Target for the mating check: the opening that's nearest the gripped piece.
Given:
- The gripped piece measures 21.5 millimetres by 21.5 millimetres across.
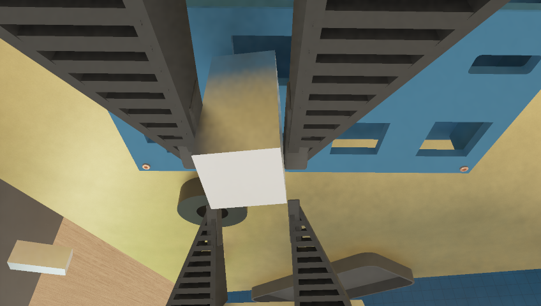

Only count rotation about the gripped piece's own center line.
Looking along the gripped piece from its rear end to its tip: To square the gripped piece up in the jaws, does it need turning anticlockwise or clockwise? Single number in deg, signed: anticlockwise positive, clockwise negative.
-7

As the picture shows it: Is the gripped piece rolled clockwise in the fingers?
No

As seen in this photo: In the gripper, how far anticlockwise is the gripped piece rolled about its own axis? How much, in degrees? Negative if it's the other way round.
7
